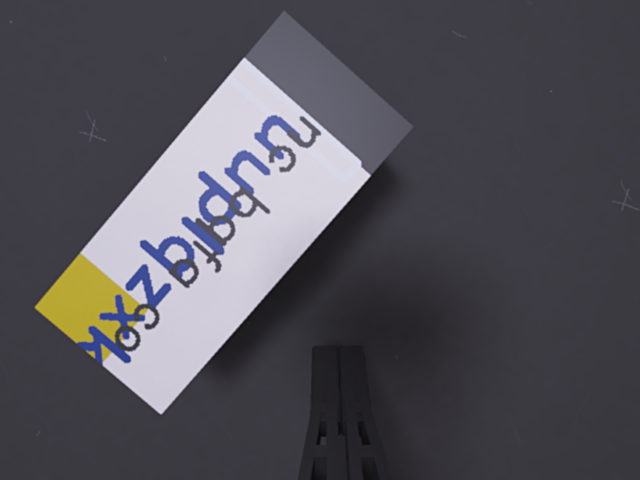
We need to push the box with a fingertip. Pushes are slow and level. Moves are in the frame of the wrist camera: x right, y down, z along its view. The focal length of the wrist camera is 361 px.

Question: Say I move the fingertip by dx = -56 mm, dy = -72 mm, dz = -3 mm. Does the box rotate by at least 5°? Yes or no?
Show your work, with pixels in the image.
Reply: The push goes from (337, 353) to (189, 164).
In the image, it goes mostly up.
The center of mass is at (240, 219). Projected to the push's height, it's at (247, 219).
The push's line passes left of the center of mass.
Pushing up, left of the center of mass, turns it clockwise.
Answer: Yes

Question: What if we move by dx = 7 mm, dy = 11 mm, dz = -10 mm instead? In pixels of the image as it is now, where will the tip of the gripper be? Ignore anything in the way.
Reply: (359, 393)

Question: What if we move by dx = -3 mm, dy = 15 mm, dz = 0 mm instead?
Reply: (330, 391)

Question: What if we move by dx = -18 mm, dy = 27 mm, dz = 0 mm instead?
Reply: (291, 422)
